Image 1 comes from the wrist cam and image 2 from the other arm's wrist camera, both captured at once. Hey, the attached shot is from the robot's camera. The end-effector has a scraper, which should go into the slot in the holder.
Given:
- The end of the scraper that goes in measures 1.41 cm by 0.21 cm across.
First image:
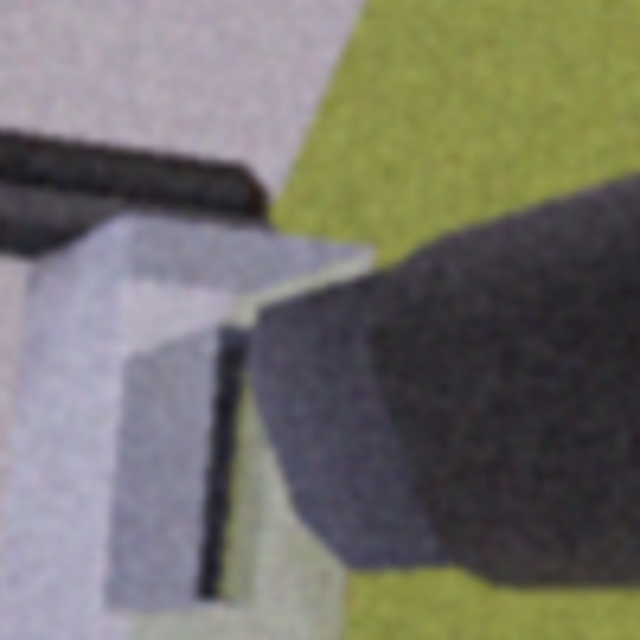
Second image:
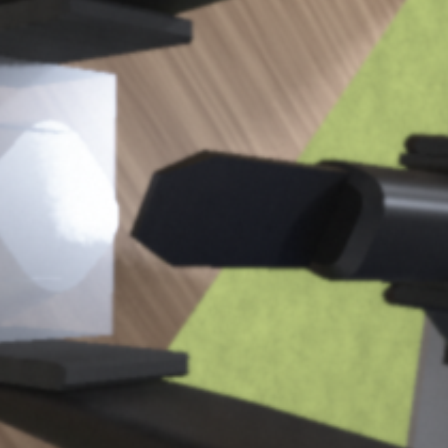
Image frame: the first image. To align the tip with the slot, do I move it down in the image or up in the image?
Down
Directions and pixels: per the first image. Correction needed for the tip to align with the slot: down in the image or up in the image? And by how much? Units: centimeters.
0.07 cm down
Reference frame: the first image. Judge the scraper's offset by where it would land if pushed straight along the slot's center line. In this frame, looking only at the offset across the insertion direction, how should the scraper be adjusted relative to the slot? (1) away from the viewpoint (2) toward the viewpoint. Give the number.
1
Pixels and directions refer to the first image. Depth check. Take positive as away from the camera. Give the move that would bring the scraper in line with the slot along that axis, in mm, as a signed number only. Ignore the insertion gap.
+0.8
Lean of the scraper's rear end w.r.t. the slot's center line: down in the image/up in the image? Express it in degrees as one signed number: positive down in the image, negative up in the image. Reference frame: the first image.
1
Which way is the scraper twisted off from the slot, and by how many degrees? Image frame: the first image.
Counterclockwise, 25°
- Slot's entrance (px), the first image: (236, 464)
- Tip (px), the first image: (278, 441)
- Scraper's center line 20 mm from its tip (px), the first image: (400, 420)
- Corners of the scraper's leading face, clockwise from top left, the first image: (244, 373), (262, 367), (312, 508), (294, 515)
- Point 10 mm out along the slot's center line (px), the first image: (287, 452)
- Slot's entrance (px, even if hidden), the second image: (65, 206)
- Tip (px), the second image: (144, 205)
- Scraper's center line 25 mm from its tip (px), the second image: (271, 215)
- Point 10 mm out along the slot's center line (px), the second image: (128, 208)
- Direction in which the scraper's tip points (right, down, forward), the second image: [-0.75, -0.02, -0.66]
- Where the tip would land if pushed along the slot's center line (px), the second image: (72, 202)
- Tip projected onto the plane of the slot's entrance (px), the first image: (220, 455)
